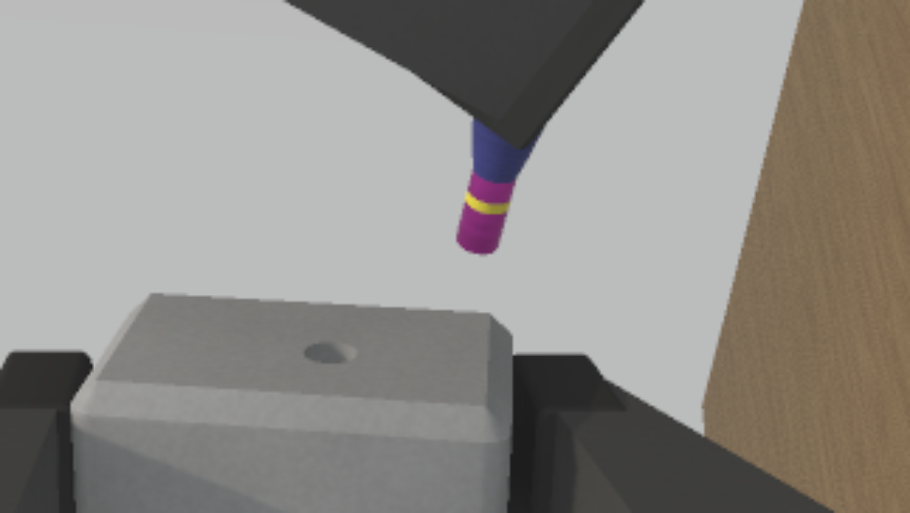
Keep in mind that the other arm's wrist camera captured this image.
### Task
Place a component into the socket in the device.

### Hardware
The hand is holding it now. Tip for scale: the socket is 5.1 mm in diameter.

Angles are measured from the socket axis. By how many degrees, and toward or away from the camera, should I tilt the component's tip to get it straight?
14 degrees, toward the camera.

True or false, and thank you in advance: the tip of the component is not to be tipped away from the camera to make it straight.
True

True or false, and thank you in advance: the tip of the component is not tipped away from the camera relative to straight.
False

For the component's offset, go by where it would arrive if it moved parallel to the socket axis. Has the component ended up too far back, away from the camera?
Yes

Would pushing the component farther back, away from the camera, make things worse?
Yes

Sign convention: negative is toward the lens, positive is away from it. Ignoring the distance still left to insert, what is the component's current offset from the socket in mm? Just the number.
15.8

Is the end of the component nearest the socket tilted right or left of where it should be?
left

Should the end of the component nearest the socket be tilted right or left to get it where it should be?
right

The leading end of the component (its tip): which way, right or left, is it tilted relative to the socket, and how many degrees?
Left, 9°

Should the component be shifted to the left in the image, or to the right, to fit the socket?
It should be shifted to the left.
